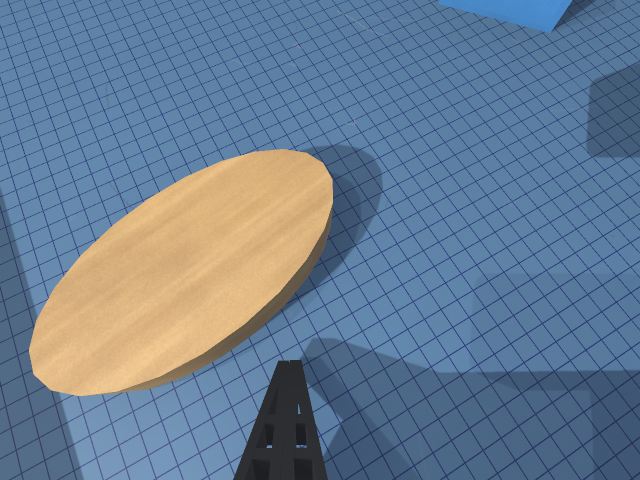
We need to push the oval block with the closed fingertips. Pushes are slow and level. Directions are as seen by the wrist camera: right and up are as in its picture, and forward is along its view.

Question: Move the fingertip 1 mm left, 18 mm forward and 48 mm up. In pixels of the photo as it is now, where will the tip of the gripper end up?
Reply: (291, 238)

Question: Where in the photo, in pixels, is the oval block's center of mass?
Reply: (203, 266)

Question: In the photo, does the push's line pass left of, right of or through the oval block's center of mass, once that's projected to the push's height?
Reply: Right of it

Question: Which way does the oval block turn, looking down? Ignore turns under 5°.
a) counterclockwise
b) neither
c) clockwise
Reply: a

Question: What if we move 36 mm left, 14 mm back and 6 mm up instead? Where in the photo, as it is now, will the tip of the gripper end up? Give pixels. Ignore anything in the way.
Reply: (175, 366)
